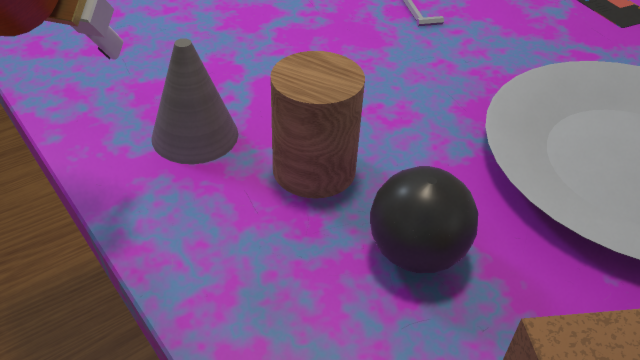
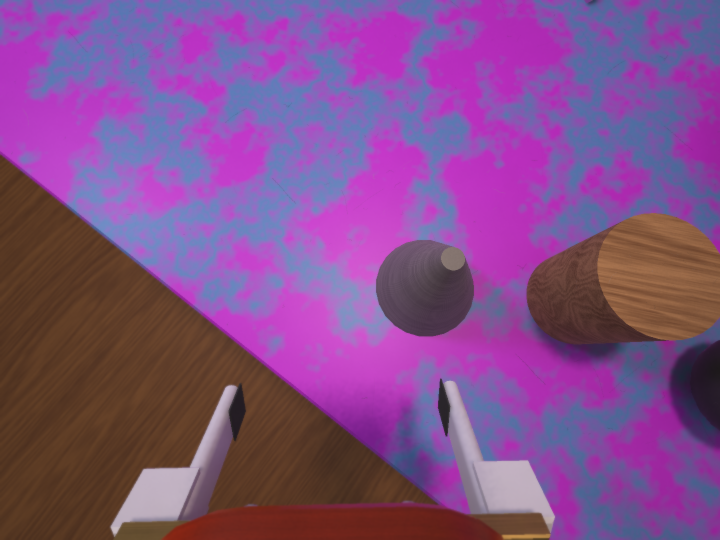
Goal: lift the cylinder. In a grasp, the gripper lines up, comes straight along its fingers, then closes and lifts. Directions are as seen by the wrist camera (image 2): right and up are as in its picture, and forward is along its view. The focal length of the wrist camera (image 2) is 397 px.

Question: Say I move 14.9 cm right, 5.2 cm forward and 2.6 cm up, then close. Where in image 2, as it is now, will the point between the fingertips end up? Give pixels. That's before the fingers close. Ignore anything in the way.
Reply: [638, 311]

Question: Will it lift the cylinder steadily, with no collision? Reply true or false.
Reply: true

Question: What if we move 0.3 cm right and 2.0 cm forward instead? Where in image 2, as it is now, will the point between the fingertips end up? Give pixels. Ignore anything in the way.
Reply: [349, 380]

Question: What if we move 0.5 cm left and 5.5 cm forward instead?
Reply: [336, 361]

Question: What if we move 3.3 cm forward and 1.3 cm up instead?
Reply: [344, 344]

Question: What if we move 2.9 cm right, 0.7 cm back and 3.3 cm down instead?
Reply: [421, 492]
